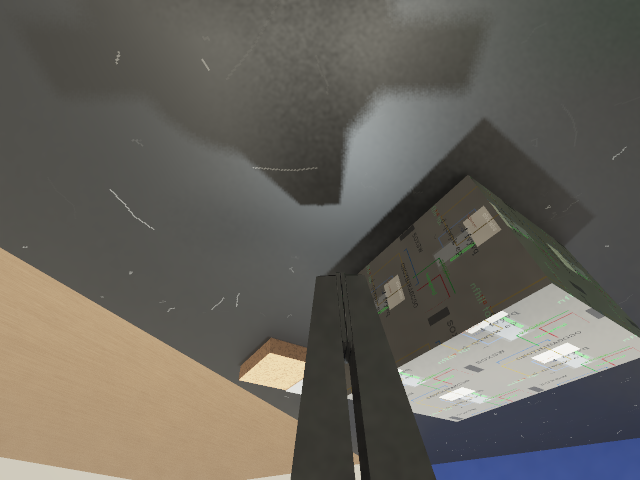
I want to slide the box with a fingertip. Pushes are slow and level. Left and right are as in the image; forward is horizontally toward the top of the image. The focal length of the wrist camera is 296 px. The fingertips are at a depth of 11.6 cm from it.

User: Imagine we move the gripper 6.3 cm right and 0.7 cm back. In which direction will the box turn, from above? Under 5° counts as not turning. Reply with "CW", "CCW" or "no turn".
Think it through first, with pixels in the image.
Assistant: The push goes from [339, 285] to [491, 292].
In the image, it goes mostly right.
The center of mass is at [461, 316]. Projected to the push's height, it's at [471, 338].
The push's line passes above the center of mass.
Pushing right, above the center of mass, turns it clockwise.
Answer: CW

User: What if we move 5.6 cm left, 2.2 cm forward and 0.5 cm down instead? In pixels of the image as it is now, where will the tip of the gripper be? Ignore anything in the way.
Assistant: [180, 240]
